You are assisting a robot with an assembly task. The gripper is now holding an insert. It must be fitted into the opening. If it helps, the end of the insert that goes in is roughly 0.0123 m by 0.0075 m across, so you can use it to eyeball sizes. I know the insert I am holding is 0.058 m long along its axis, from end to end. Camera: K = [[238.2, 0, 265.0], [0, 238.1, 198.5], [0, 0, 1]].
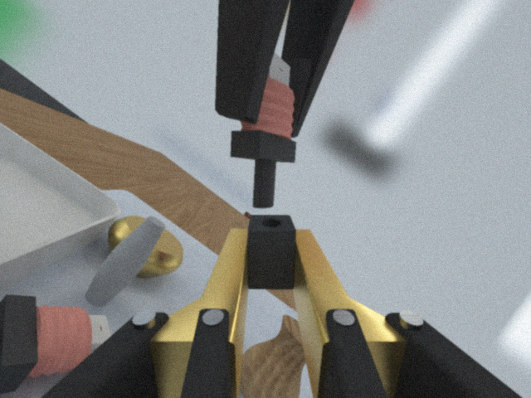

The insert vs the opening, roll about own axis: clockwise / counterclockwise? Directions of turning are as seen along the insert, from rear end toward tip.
Clockwise

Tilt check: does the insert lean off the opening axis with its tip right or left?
Left

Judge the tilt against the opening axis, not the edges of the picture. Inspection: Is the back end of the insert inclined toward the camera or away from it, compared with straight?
The back end is inclined 4° away from the camera.

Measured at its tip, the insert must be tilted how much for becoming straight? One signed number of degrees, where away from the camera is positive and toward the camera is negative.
+4°

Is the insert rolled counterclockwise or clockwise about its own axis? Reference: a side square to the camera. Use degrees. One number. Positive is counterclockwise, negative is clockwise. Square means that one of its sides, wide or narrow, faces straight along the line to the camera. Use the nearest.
-30
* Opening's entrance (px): (271, 222)
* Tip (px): (263, 206)
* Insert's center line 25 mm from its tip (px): (266, 146)
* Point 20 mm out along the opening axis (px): (271, 175)
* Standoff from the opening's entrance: 6.7 mm
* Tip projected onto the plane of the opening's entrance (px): (263, 221)
